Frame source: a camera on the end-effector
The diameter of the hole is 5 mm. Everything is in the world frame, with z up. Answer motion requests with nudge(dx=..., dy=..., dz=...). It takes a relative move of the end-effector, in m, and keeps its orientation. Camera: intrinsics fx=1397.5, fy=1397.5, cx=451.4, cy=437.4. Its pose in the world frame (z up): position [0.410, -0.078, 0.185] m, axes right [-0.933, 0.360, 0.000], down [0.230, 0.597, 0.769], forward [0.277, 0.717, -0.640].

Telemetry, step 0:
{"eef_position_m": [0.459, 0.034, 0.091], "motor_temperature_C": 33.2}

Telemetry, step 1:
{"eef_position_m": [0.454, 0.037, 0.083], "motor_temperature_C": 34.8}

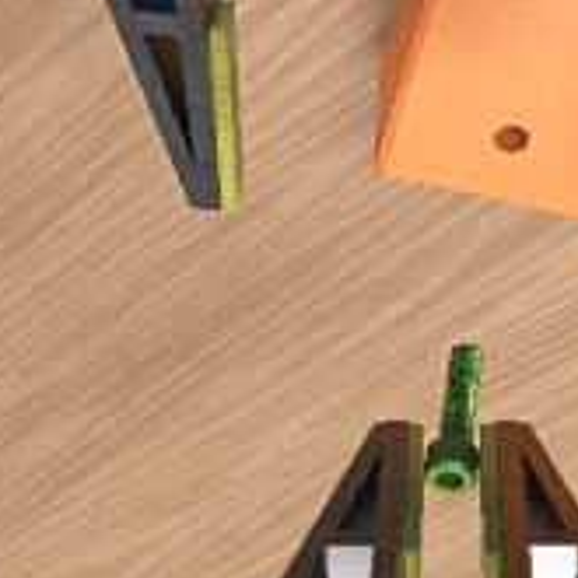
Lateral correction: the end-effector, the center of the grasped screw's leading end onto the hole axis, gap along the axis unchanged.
nudge(dx=-0.005, dy=0.005, dz=0.000)

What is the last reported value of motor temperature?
34.8 C
